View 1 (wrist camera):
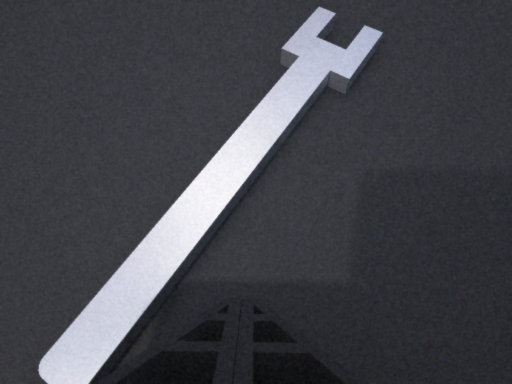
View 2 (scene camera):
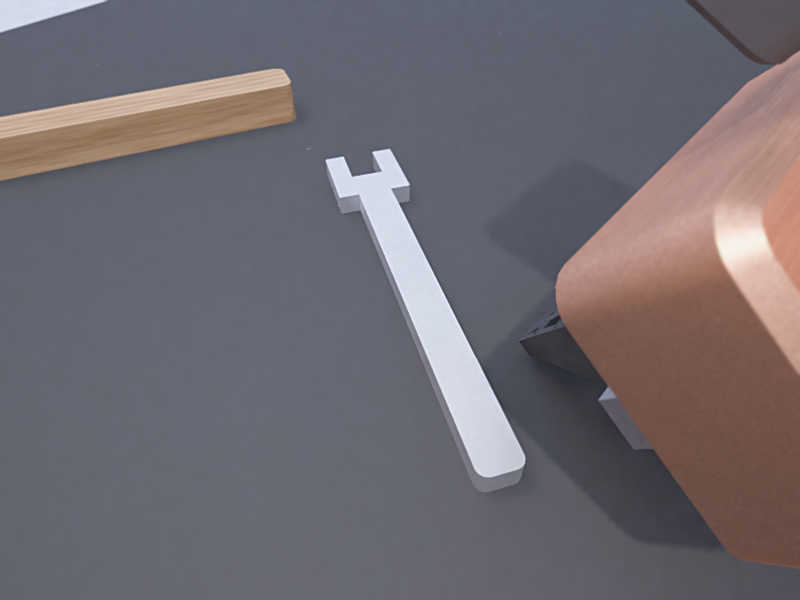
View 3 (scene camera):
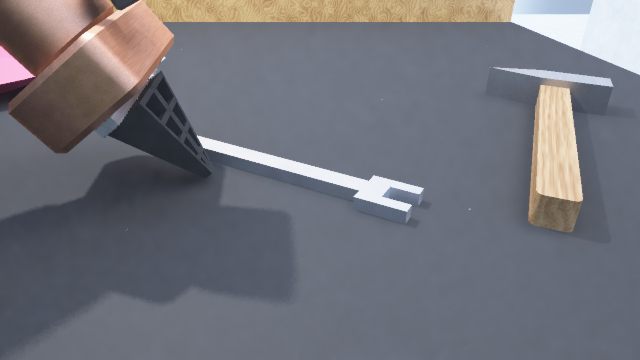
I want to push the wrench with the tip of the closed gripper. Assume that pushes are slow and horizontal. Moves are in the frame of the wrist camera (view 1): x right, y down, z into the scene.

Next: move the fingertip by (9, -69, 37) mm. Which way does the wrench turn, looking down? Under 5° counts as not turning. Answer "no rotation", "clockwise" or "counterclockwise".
no rotation
